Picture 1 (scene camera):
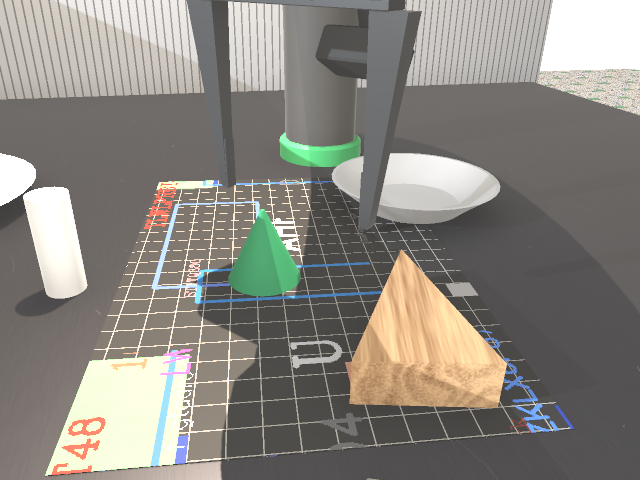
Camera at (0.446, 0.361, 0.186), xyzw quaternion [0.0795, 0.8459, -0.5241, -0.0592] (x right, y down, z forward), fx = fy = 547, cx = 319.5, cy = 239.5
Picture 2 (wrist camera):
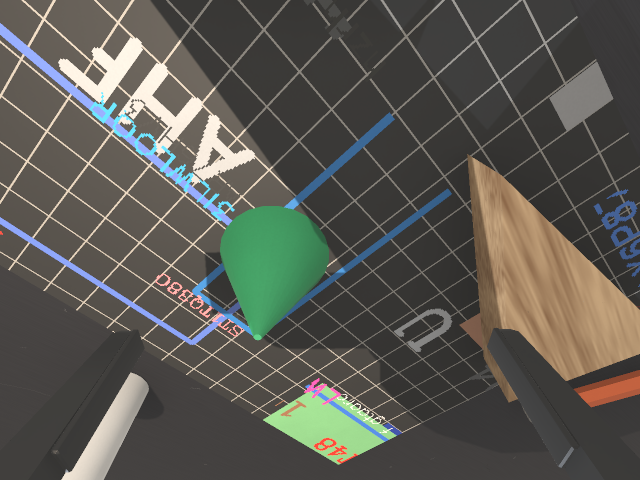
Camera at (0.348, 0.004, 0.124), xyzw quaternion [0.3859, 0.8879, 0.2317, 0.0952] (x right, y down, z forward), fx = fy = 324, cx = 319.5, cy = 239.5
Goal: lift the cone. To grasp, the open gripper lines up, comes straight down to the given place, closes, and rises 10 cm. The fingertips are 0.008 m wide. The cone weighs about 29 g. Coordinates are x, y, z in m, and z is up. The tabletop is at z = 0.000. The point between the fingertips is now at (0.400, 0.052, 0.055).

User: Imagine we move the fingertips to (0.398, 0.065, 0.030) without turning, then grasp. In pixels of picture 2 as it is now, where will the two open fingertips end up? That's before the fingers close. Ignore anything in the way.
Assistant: (209, 301) and (481, 300)

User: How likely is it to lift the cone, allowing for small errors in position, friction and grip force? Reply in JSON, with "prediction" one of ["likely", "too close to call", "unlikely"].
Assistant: {"prediction": "likely"}

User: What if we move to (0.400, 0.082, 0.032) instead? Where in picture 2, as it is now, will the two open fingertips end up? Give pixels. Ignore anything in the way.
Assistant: (242, 333) and (505, 331)
